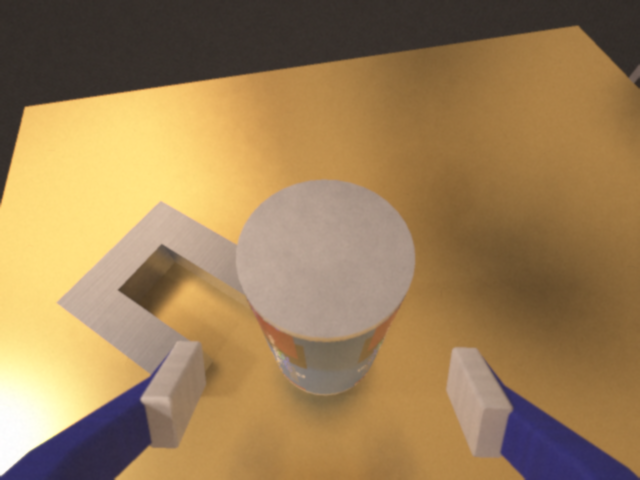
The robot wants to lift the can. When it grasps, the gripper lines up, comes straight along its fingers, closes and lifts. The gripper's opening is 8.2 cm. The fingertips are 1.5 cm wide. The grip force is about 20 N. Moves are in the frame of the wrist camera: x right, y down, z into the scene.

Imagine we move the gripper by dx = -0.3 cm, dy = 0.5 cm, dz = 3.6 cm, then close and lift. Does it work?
No.

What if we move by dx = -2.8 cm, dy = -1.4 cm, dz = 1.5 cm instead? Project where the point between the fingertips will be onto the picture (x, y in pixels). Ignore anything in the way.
(250, 315)

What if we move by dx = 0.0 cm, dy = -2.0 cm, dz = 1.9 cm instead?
(324, 297)

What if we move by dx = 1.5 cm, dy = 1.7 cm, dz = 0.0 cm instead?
(370, 418)

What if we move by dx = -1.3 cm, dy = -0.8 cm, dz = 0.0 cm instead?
(286, 342)

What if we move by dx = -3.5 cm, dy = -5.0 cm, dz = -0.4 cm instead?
(216, 217)

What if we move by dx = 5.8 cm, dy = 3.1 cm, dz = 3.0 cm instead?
(464, 418)
